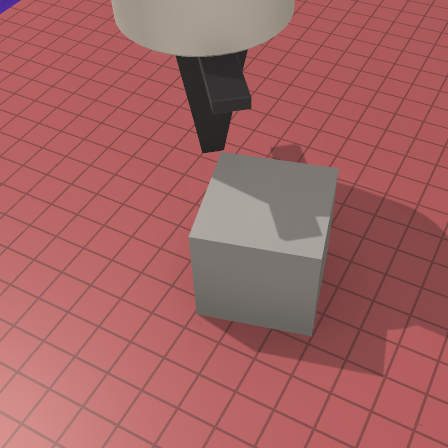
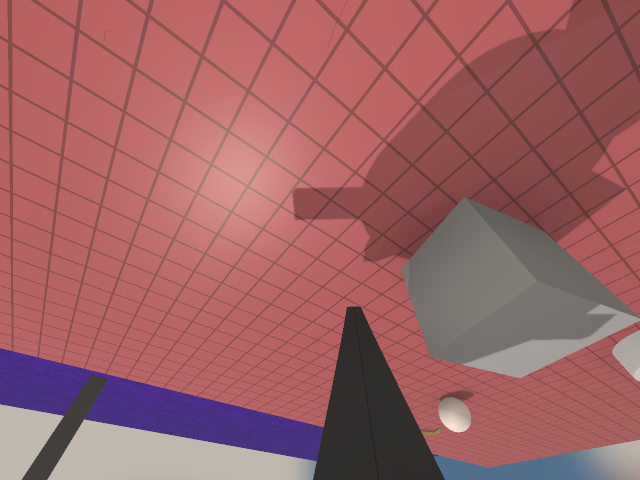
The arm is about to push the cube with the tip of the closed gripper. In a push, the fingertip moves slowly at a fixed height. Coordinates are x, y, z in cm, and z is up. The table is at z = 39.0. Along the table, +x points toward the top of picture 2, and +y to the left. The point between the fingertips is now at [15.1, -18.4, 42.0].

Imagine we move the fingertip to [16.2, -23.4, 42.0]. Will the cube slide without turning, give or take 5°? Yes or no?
No
